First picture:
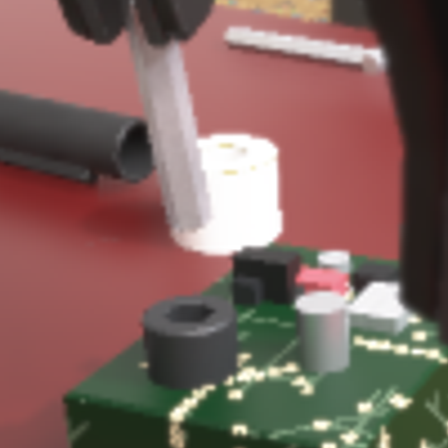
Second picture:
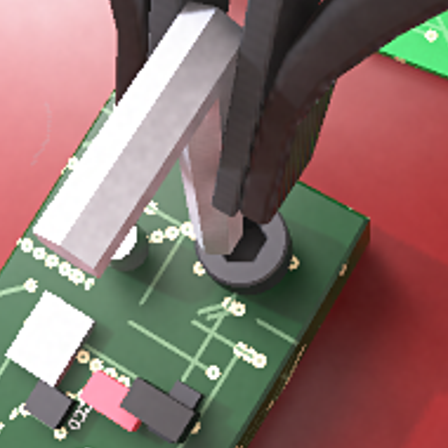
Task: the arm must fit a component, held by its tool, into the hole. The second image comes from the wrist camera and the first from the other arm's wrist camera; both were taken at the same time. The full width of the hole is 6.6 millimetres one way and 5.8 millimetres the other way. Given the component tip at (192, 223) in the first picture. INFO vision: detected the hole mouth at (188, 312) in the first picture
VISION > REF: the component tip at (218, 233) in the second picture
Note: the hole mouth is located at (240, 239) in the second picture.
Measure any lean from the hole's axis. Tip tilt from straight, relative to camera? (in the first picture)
3.3° away from the camera.
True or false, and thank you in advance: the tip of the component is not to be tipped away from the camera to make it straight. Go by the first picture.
True
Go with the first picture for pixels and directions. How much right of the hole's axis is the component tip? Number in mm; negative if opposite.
1.3
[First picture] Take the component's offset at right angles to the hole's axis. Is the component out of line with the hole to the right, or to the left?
right
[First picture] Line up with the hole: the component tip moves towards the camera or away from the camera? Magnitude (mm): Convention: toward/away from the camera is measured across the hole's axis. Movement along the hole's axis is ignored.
towards, 1.6 mm
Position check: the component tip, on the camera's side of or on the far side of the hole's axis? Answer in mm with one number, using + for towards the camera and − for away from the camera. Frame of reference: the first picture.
-1.6
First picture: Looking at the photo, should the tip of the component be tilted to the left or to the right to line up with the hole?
To the left.
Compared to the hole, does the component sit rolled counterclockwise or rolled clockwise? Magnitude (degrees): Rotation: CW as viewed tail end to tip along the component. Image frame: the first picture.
0.0 deg
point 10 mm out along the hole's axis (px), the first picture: (182, 240)
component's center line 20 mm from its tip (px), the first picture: (160, 74)
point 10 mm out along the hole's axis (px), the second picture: (230, 222)
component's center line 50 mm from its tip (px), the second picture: (197, 52)
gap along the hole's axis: 11.5 mm
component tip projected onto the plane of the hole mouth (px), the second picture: (230, 251)
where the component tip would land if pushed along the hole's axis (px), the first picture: (198, 306)
